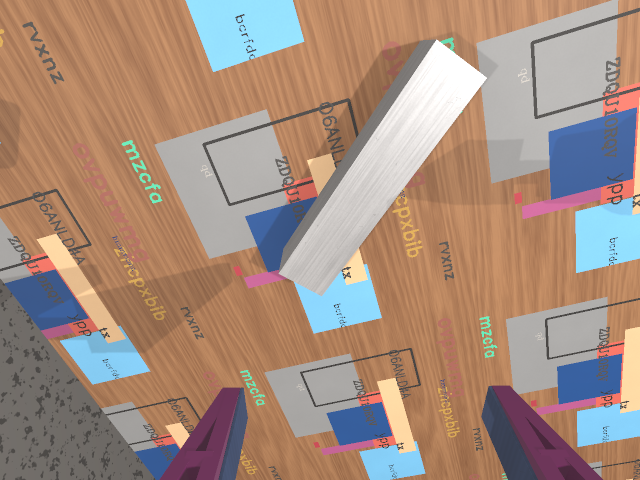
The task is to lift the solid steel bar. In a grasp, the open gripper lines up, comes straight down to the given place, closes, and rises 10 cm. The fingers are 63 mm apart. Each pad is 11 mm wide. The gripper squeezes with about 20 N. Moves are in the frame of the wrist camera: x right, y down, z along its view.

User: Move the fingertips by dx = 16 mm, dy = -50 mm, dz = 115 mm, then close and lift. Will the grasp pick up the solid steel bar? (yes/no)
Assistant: no

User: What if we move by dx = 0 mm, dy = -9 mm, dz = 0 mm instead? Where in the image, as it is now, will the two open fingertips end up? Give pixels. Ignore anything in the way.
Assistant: [246, 368] and [484, 366]

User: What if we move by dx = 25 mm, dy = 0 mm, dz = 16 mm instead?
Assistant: [338, 381] and [545, 379]

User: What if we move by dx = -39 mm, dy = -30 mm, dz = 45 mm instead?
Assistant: [166, 275] and [331, 273]
